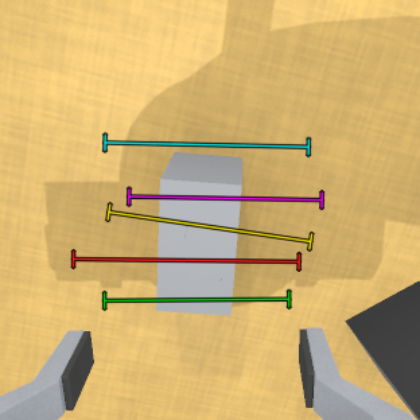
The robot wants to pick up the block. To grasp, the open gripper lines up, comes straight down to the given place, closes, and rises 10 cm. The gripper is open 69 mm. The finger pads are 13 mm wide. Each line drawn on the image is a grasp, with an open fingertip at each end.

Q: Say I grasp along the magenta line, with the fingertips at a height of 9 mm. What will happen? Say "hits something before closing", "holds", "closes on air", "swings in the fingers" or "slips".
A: holds
